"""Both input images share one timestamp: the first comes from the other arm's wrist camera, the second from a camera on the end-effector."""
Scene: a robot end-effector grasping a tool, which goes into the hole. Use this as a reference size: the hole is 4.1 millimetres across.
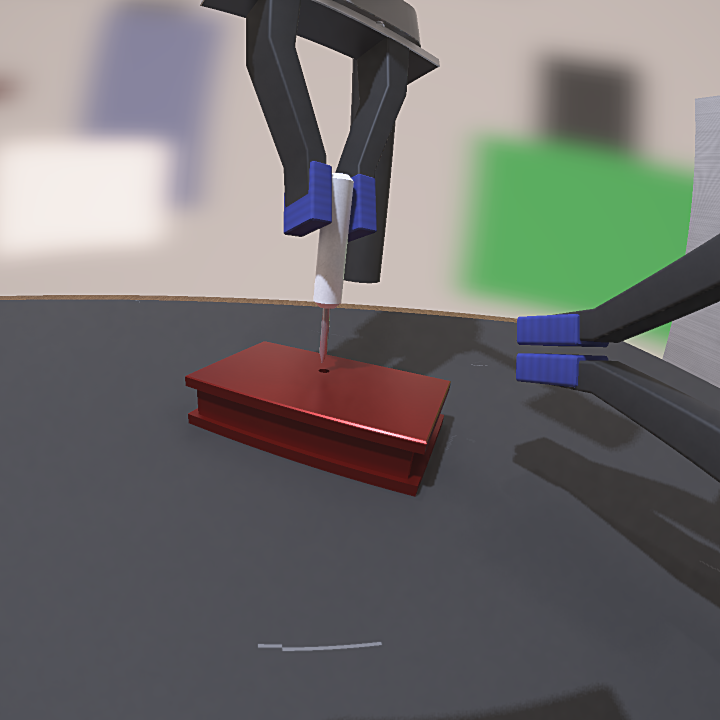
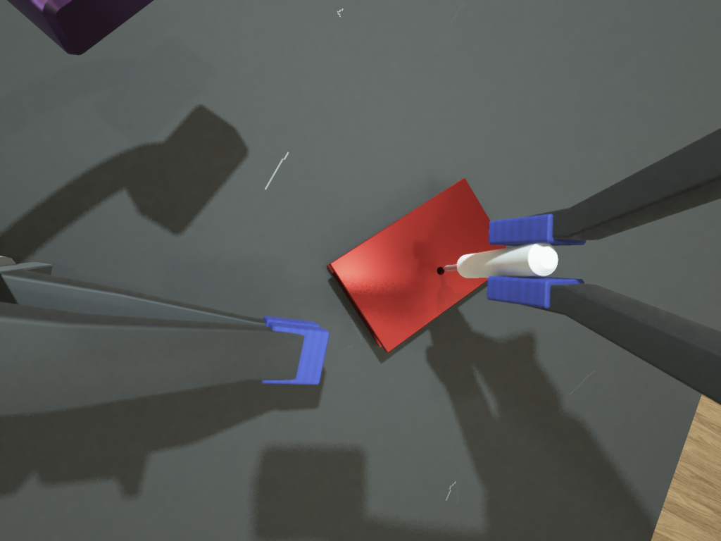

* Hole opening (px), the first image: (324, 370)
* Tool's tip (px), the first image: (322, 363)
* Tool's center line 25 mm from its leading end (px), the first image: (327, 295)
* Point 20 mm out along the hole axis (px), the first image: (328, 317)
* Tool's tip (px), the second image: (443, 268)
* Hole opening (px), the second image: (440, 270)
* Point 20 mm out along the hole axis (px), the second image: (460, 269)
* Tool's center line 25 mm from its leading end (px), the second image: (470, 266)
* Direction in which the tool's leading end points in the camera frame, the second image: [-0.19, 0.04, 0.98]
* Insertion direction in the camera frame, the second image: [-0.19, 0.04, 0.98]
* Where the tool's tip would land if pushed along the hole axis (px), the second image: (440, 268)
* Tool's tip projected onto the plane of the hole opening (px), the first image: (321, 371)

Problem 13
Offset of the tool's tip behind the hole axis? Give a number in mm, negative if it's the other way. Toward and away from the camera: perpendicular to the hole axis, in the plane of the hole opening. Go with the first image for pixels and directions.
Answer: -1

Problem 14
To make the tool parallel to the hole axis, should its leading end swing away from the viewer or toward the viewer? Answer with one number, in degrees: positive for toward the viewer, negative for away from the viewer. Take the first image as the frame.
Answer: 0
